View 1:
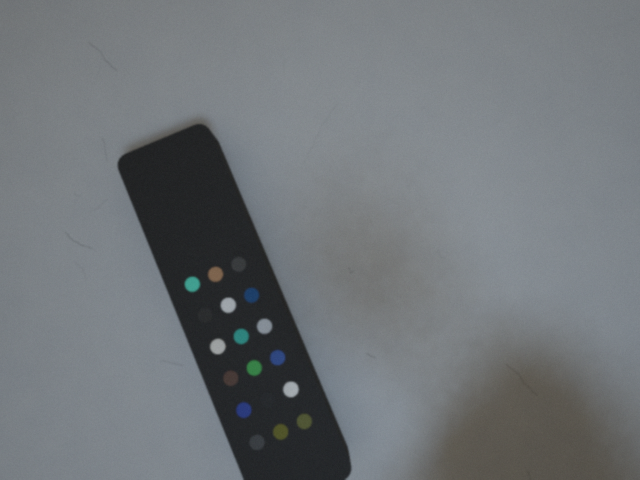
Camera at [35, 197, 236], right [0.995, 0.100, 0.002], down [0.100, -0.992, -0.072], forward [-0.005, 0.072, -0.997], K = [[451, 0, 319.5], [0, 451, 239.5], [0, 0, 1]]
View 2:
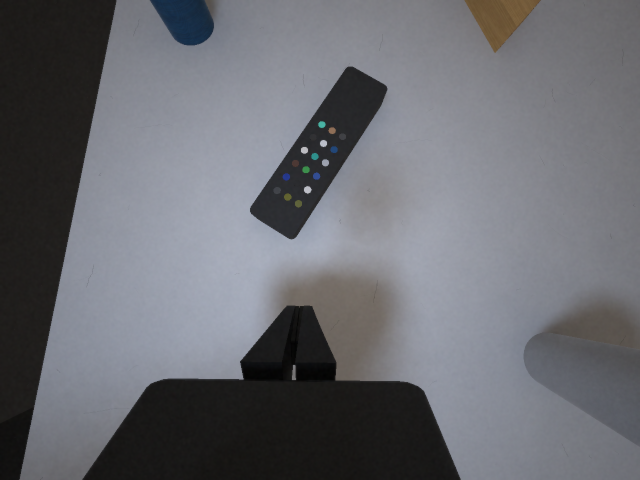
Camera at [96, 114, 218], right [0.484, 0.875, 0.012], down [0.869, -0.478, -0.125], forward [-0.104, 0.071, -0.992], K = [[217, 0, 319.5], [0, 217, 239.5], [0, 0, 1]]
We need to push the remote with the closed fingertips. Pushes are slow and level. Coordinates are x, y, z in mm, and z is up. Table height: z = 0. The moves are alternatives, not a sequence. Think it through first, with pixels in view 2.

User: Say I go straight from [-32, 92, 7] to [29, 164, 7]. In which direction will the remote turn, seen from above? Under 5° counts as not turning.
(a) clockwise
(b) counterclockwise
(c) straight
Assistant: Center of mass: [321, 152]
Path: [238, 166] to [328, 184]
Looking along the push, its line passes 31 mm right of the center of mass.
Pushing on the right turns it counterclockwise.
Answer: b

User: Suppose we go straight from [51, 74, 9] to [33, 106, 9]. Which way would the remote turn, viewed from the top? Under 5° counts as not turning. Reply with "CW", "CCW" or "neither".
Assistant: Center of mass: [321, 152]
Path: [258, 246] to [279, 214]
The line of the push goes through the center of mass.
That leaves almost no lever to turn it.
Answer: neither
